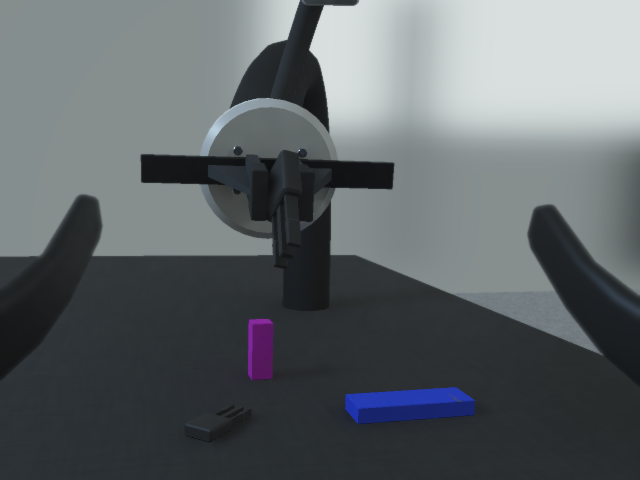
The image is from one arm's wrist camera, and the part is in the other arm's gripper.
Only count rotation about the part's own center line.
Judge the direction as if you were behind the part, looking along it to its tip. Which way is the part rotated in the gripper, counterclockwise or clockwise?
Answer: counterclockwise

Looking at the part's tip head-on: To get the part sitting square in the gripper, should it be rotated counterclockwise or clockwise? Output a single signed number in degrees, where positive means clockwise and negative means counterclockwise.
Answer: -17.0
